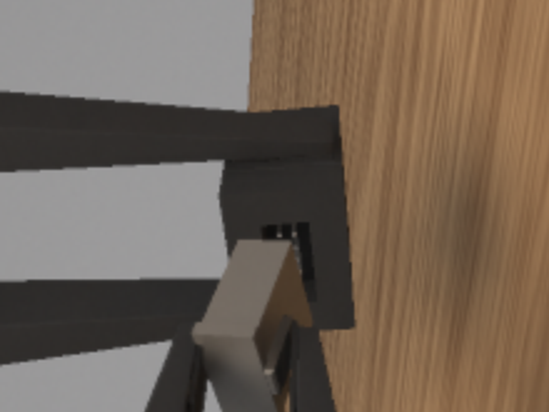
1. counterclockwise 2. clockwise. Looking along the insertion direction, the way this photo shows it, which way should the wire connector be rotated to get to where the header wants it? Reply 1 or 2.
2
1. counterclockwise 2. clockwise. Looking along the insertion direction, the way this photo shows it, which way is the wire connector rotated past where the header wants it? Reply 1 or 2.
1
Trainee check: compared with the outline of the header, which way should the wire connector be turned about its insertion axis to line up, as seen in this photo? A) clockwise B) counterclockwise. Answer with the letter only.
A
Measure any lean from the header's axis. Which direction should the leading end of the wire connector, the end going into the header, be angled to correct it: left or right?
left
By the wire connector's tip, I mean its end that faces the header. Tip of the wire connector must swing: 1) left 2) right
1
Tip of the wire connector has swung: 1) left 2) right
2
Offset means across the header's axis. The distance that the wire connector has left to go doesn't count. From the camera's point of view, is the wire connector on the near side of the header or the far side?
The near side.
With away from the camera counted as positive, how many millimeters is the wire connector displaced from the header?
-15.4 mm
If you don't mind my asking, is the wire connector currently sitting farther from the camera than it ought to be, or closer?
closer
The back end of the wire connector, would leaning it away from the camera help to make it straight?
No
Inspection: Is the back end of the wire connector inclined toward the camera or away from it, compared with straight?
The back end is inclined 14° away from the camera.
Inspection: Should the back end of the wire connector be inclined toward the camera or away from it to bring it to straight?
The back end should be inclined 14° toward the camera.
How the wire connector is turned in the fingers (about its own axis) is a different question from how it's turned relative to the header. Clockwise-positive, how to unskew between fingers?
+14°
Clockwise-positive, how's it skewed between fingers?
-14°
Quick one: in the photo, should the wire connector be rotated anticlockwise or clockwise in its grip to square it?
It should be rotated clockwise in its grip.
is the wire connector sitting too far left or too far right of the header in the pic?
too far left
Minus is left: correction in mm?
1.8 mm
